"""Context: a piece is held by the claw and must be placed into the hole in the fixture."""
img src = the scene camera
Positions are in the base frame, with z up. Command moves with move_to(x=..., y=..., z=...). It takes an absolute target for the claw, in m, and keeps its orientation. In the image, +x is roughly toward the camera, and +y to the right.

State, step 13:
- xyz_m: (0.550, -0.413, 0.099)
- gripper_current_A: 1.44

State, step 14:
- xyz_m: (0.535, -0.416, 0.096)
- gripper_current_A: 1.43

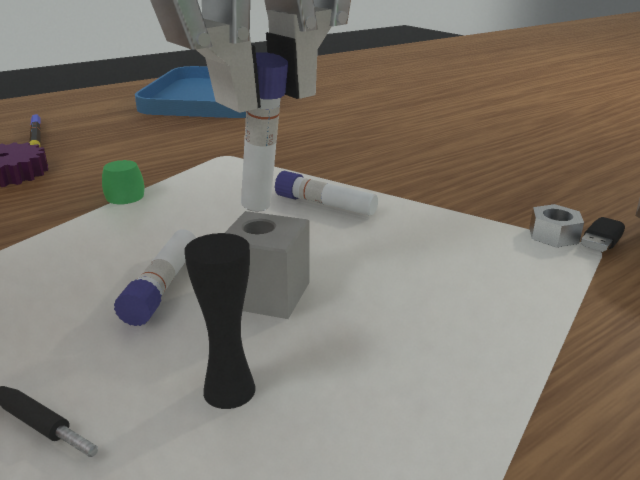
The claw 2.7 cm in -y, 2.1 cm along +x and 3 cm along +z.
move_to(x=0.556, y=-0.443, z=0.126)
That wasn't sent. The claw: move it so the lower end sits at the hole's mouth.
move_to(x=0.537, y=-0.415, z=0.086)
